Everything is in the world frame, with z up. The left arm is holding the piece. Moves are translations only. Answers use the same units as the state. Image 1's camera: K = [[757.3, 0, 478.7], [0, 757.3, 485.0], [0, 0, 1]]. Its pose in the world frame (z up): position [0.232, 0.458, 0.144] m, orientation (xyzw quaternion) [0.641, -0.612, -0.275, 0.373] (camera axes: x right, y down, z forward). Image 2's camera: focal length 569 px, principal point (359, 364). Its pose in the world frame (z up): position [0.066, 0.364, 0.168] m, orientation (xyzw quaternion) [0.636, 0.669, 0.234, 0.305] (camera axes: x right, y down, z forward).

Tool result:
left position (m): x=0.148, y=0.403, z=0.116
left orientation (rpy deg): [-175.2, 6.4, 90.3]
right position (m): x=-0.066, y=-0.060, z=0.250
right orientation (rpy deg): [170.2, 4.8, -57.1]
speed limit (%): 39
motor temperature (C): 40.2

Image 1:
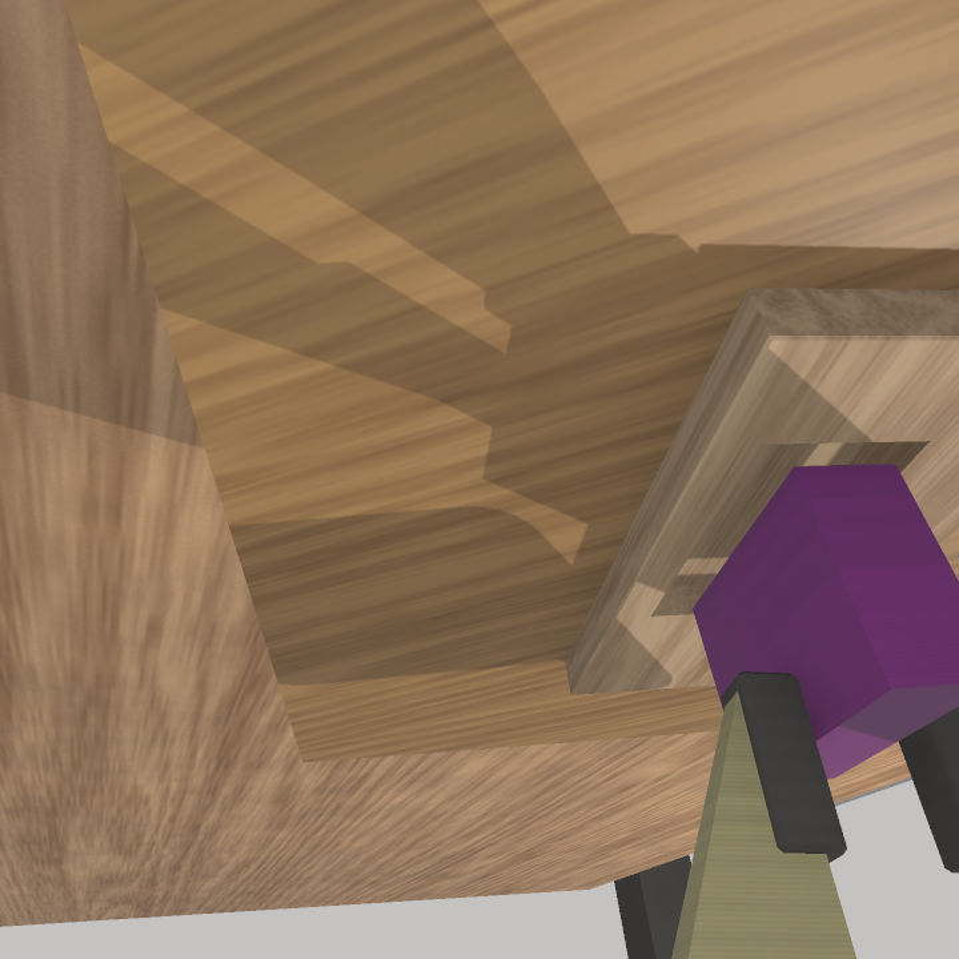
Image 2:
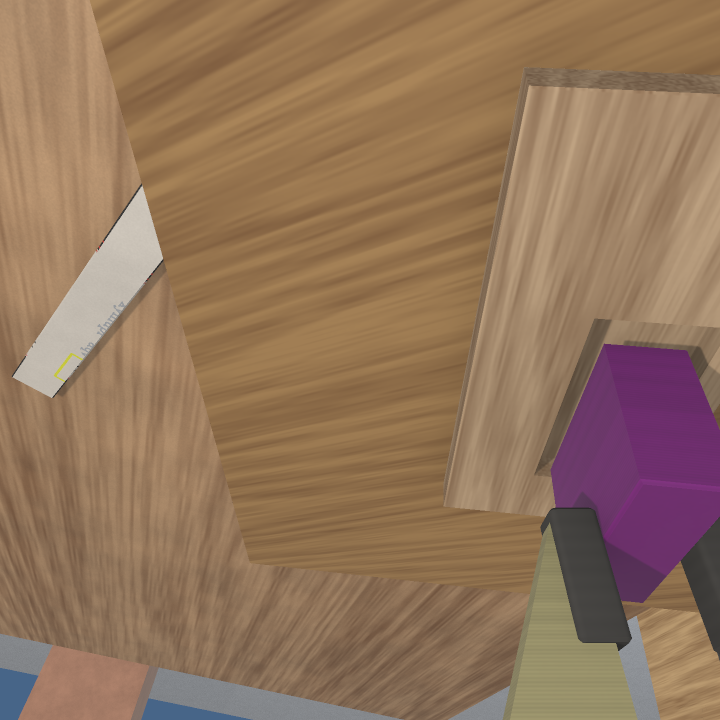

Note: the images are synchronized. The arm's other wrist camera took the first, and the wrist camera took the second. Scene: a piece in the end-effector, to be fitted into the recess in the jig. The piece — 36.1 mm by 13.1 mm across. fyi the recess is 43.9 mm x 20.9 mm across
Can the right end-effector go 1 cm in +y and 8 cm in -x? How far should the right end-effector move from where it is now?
x=-0.080, y=0.010, z=0.000
